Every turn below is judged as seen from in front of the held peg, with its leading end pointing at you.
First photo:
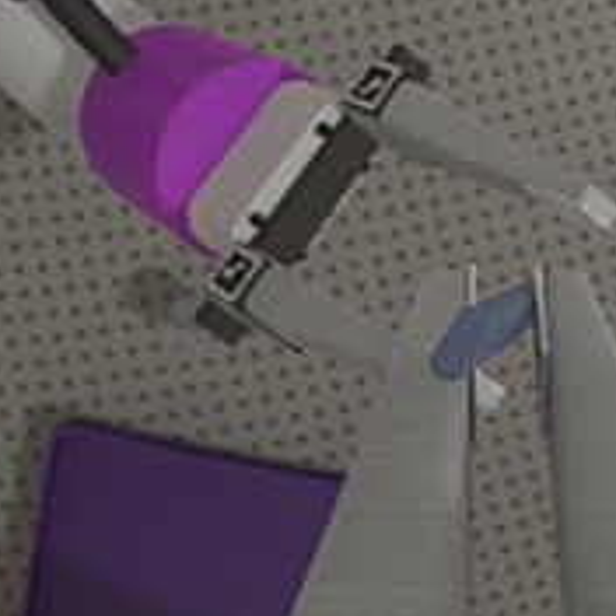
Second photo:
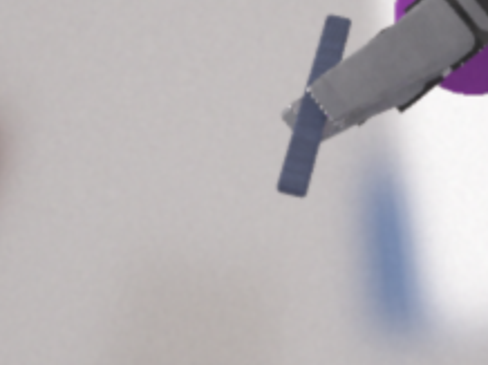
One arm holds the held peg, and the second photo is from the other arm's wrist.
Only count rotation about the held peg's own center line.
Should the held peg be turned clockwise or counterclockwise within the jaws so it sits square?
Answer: clockwise
